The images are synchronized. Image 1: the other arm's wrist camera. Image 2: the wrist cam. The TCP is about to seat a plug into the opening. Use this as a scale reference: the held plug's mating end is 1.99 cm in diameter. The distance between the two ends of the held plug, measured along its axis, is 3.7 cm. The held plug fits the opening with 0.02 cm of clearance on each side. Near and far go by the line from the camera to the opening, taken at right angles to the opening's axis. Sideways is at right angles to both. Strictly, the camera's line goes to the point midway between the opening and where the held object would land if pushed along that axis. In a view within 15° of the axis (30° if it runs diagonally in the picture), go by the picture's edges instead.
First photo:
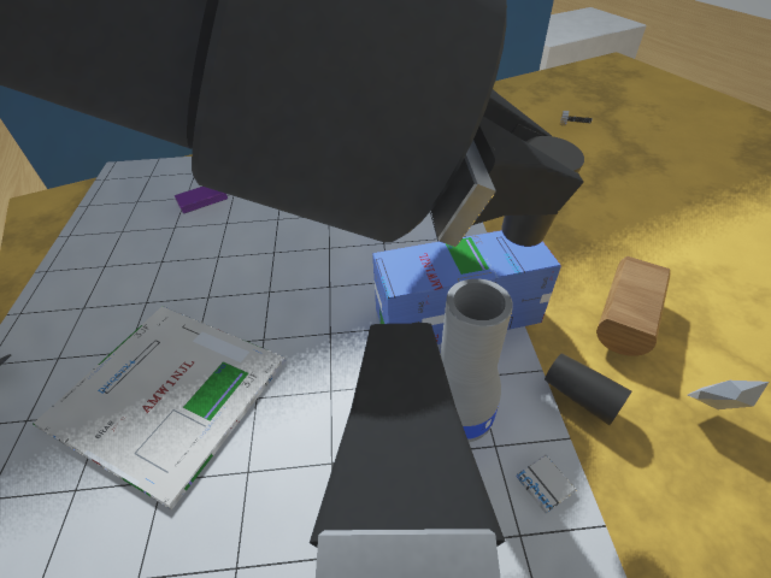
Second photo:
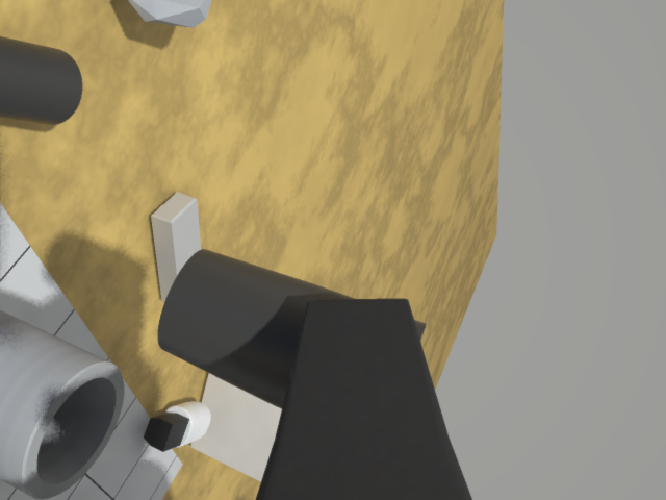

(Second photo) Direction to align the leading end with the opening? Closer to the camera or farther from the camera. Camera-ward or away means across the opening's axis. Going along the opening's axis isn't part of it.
Farther

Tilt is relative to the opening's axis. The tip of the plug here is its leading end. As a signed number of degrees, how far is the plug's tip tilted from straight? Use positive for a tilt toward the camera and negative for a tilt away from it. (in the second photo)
+7°

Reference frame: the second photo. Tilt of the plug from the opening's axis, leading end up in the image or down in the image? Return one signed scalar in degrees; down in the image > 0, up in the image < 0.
2
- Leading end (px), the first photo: (522, 231)
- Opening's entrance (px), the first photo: (479, 300)
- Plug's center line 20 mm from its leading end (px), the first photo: (537, 193)
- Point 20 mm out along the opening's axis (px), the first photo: (486, 263)
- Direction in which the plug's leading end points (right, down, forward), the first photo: [-0.04, 0.62, 0.78]
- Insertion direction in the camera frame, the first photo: [0.03, 0.70, 0.72]
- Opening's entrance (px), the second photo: (78, 430)
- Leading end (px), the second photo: (186, 299)
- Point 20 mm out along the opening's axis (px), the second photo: (171, 478)
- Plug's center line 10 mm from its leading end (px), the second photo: (241, 322)
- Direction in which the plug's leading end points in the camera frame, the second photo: [-0.92, -0.35, 0.17]
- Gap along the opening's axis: 14.8 mm
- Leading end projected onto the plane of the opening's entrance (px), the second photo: (112, 268)
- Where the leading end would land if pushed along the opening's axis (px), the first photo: (516, 258)

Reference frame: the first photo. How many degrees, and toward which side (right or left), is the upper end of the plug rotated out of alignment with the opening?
6° to the right

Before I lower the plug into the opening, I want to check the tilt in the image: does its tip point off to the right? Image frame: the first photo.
No

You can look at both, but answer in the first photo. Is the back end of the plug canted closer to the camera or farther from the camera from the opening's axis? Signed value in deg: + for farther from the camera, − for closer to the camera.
-4

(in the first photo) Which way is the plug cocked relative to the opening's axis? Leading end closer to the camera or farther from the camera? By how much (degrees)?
4° farther
